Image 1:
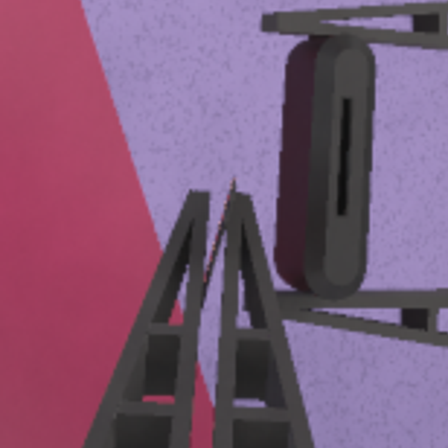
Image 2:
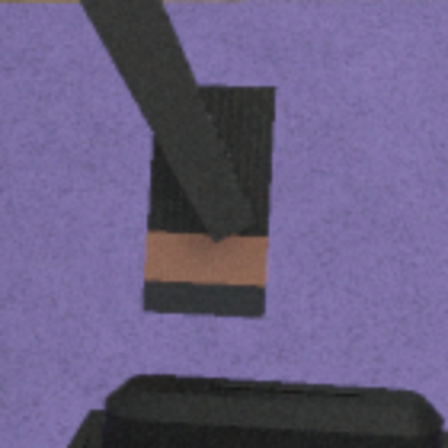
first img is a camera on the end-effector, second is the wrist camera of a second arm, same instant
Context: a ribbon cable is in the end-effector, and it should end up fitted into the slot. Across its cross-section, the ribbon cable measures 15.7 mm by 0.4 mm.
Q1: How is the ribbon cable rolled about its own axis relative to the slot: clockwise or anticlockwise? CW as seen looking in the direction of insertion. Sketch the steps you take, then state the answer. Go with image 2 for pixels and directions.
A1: Across its tip, its midline runs from [144, 312] to [262, 318]
Matched to the slot, that would run from [141, 312] to [263, 317]
So it's rolled about 12° clockwise
=> Clockwise
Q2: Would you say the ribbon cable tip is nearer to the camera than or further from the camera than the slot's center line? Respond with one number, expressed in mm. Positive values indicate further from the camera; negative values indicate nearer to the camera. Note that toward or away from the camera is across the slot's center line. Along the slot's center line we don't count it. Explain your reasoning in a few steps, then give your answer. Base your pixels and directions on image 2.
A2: Image 2: tip at [202, 315], slot at [287, 389]
Image 1: tip at [218, 231], slot at [344, 156]
Let g be the gap along the axis, d the offset away from image 2's camera, and s the offset to the right in image 2
s ≈ -10.6 mm
In image 2 it looks 8.4 mm out along the axis: 0.92 g + 0.39 d + 0.01 s = 8.4
In image 1 it looks -16.7 mm out along the axis: 0.37 g - 0.93 d - 0.05 s = -16.7
Solving: g = 1.2 mm, d = 19.0 mm
=> 19.0
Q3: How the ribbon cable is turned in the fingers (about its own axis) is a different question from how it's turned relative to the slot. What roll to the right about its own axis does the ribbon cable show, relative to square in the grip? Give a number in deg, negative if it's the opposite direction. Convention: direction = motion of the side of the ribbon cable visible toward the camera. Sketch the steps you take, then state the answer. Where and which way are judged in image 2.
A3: Across its tip, its midline runs from [144, 312] to [262, 318]
Square in the fingers, that would run from [141, 312] to [263, 317]
So it's rolled about 12° to the left
=> -12
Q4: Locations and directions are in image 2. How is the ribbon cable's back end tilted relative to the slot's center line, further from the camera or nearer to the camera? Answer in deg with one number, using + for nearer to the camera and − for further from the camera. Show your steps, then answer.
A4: If it were straight, the ribbon cable would be seen about 70° from end-on
It's seen about 86° from end-on
Its back end leans 86 - 70 = 16° further from the camera, so its tip points nearer to the camera
=> -16
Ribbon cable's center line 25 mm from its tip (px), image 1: [217, 250]
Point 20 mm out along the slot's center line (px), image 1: [400, 161]
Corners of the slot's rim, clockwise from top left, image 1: [343, 98], [351, 99], [345, 215], [337, 214]
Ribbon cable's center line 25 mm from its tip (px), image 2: [213, 115]
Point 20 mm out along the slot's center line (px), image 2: [299, 219]
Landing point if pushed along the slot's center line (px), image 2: [202, 324]
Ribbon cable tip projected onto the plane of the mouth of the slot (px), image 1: [215, 231]
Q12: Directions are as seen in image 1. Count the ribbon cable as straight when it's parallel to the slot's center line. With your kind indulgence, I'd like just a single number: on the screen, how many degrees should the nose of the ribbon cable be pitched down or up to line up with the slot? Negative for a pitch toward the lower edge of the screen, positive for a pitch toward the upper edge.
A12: -3°
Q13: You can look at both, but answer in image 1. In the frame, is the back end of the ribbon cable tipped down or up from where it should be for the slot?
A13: down
